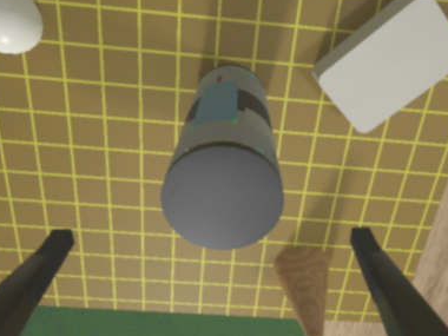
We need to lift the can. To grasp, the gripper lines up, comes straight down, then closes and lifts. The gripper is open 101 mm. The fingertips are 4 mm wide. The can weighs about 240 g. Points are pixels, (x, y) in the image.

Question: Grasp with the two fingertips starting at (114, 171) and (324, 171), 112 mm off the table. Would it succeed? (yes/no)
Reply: yes
